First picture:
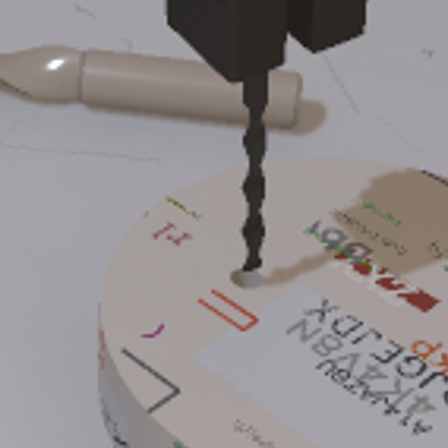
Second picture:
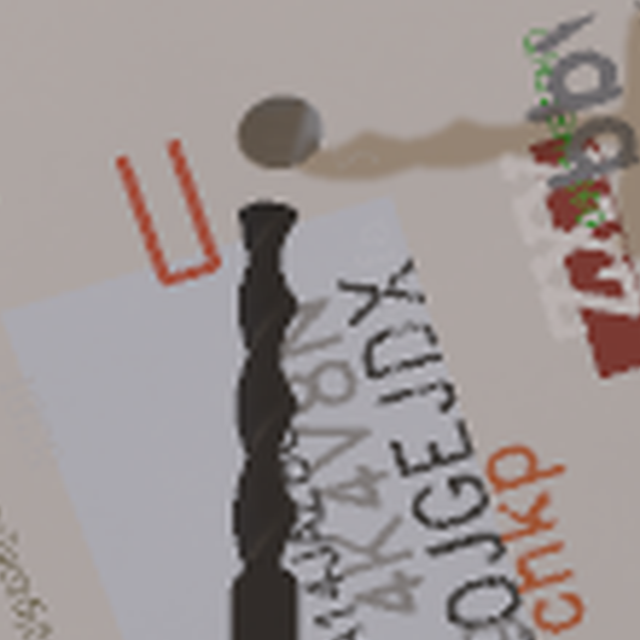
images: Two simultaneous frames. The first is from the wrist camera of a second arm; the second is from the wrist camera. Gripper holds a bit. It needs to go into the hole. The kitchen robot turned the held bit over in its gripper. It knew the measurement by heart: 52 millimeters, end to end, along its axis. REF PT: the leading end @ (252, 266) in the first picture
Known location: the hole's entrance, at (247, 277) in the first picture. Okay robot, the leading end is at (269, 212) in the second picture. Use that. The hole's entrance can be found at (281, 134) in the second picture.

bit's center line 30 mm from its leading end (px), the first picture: (255, 94)
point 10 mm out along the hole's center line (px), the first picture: (253, 222)
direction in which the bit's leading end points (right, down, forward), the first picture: [0.06, 0.78, 0.63]
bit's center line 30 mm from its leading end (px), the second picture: (265, 607)
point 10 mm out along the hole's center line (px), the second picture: (300, 240)
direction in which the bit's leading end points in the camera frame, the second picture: [0.00, -0.38, 0.93]
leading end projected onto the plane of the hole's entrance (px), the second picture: (262, 170)
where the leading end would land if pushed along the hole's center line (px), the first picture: (249, 289)
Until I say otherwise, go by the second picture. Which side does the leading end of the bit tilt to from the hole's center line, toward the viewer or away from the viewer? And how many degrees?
toward, 0.8°
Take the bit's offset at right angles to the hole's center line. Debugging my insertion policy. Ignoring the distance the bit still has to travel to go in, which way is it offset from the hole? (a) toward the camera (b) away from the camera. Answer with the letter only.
b
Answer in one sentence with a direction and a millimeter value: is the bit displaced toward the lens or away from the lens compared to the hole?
It is displaced 2.0 mm away from the lens.
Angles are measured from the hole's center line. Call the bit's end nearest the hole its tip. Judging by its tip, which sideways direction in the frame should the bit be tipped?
Left
